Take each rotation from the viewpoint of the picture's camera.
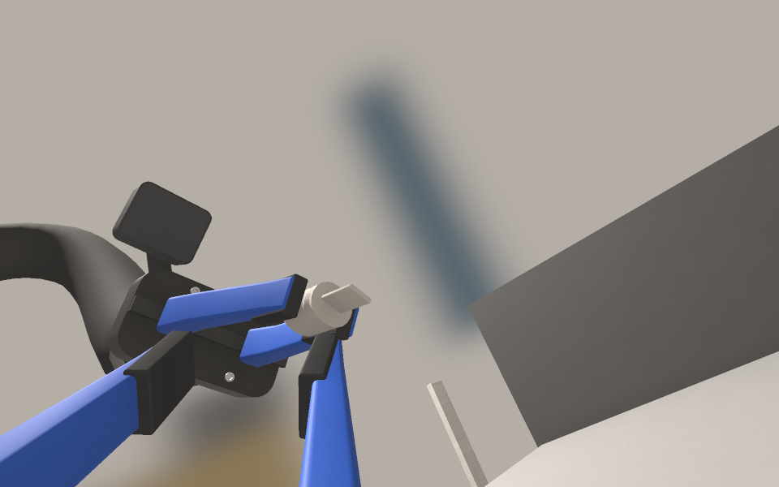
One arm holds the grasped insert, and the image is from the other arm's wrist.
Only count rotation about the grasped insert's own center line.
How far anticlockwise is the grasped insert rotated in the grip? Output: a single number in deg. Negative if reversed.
-13
